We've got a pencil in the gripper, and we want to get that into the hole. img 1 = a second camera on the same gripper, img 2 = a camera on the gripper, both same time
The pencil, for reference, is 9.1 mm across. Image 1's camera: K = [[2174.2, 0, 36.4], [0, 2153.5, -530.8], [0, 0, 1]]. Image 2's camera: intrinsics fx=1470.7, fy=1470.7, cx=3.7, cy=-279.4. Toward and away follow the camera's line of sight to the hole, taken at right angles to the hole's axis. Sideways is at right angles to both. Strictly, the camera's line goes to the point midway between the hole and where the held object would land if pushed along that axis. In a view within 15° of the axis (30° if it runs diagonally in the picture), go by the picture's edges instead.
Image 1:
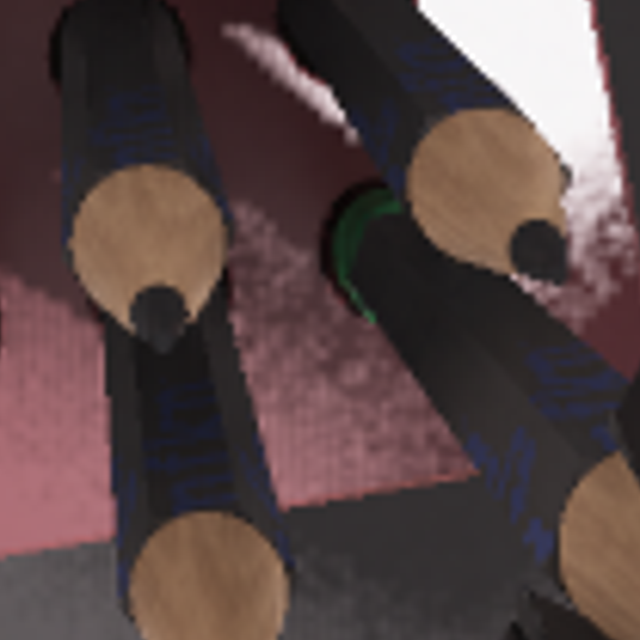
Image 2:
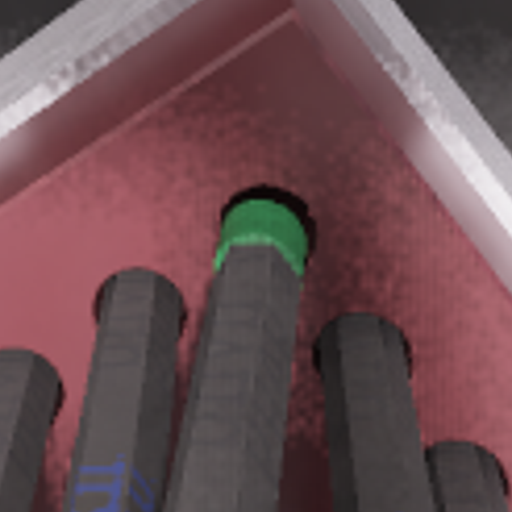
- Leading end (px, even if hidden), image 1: [393, 248]
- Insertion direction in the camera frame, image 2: [0.16, -0.11, 0.98]
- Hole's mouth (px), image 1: [390, 249]
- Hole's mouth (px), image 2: [266, 232]
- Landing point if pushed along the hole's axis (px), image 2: [264, 232]

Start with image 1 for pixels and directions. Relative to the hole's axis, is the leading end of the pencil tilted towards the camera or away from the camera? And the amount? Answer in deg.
Away, 6°

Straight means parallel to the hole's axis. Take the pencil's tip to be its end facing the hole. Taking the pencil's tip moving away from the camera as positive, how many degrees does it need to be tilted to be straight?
-6°
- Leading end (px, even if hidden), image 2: [264, 234]
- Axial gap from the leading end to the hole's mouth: 0.5 mm
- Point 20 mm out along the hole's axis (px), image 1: [436, 331]
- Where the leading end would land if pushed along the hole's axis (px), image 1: [392, 246]
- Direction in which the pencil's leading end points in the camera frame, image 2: [0.25, -0.17, 0.95]
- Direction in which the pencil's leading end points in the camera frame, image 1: [0.02, 0.20, 0.98]
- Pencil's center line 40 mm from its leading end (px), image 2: [225, 474]
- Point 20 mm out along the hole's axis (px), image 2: [268, 325]
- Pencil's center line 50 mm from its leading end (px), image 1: [523, 397]
